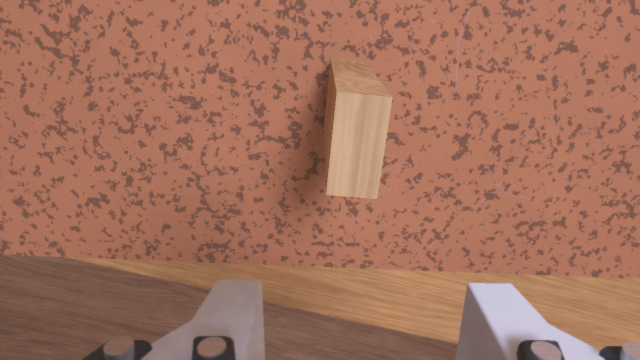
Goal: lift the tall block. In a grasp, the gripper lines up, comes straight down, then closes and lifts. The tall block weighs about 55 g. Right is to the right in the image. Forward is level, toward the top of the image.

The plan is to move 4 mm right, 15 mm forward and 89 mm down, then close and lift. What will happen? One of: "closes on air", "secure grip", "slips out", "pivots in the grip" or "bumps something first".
secure grip

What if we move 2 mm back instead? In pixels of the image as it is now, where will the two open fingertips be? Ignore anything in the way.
[263, 330] and [459, 333]

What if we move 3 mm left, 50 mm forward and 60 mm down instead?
[270, 59] and [413, 61]

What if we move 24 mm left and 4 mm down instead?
[160, 310] and [351, 313]

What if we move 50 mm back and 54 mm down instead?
[286, 336] and [404, 337]
